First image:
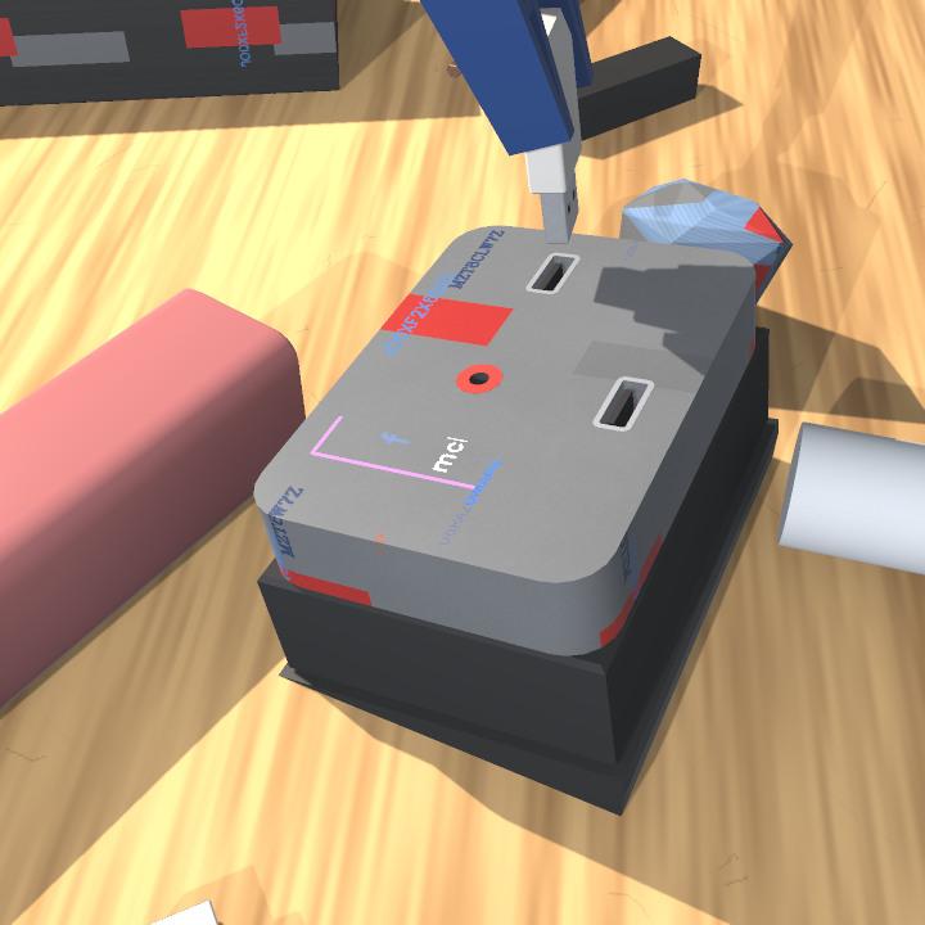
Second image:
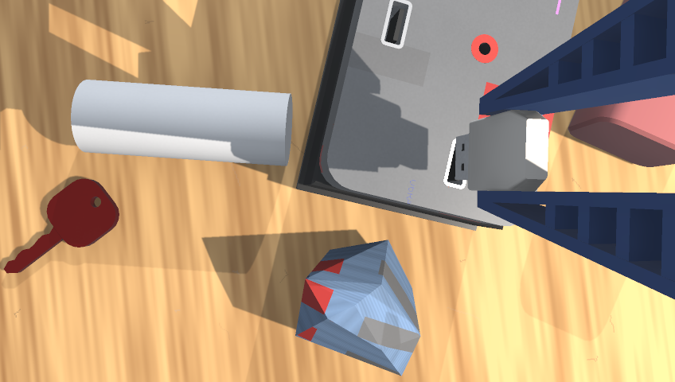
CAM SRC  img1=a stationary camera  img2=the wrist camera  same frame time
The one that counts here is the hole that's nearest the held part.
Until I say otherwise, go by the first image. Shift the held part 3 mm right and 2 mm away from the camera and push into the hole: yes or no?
No. That move goes the wrong way. Twist the held part 11.9° clockwise, as seen from its rear end. Move the held part 3 mm left and 2 mm away from the camera. Then push it straight in.
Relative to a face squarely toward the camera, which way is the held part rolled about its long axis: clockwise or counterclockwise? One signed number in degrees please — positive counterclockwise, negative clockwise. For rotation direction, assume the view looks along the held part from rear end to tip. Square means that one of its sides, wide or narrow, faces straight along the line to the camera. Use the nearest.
-13.5
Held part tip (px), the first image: [562, 227]
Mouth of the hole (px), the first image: [553, 273]
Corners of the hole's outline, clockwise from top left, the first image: [554, 255], [575, 258], [552, 291], [530, 288]
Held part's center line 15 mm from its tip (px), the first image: [555, 157]
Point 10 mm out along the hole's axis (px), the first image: [548, 230]
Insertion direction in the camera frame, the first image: [0.15, 0.75, 0.65]
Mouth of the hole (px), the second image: [458, 163]
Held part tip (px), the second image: [462, 158]
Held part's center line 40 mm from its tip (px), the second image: [535, 149]
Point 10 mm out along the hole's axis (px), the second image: [472, 162]
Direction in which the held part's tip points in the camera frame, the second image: [-0.16, -0.01, 0.99]
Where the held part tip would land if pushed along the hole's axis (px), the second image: [448, 160]
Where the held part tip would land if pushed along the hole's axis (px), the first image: [568, 275]
